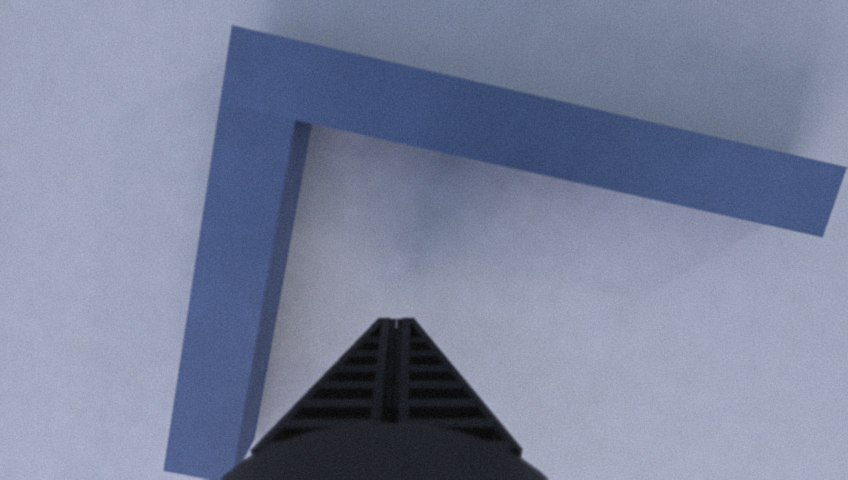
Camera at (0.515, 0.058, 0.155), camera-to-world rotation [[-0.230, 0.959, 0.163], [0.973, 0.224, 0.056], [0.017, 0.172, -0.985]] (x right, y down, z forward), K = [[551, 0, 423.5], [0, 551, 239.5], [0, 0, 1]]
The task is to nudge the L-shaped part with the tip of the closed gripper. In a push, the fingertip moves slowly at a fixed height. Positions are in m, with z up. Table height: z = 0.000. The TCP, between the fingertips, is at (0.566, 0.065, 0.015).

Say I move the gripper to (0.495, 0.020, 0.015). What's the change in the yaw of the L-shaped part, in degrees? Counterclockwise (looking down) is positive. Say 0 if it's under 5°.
-13

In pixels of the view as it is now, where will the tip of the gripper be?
(278, 23)

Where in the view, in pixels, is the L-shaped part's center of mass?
(413, 199)

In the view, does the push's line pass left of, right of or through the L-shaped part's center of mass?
Left of it

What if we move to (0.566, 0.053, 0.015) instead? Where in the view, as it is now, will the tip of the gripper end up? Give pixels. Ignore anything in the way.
(351, 329)

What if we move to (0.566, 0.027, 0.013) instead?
(256, 305)

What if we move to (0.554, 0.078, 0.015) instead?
(454, 307)
